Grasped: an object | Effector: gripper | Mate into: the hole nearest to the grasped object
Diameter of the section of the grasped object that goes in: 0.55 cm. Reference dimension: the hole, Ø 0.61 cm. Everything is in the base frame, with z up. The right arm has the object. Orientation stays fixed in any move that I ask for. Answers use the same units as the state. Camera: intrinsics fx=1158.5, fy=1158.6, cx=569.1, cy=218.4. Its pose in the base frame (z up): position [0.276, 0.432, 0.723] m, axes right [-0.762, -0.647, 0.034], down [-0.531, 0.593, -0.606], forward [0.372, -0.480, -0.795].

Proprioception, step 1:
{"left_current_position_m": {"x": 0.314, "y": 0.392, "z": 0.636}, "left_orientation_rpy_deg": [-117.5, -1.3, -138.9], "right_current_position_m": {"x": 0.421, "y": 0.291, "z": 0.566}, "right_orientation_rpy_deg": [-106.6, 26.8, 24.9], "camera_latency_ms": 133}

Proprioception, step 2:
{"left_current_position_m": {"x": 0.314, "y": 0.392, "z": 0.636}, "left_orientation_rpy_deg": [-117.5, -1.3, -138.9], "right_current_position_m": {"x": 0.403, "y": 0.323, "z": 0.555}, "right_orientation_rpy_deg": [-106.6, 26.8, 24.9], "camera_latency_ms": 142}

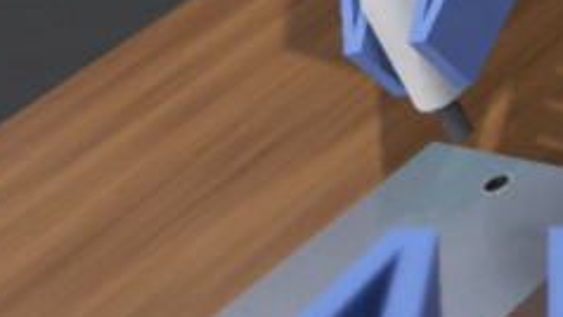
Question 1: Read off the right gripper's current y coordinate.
0.323 m
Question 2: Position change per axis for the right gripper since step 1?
{"x": -0.018, "y": 0.032, "z": -0.011}
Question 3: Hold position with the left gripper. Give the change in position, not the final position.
{"x": 0.000, "y": 0.000, "z": 0.000}
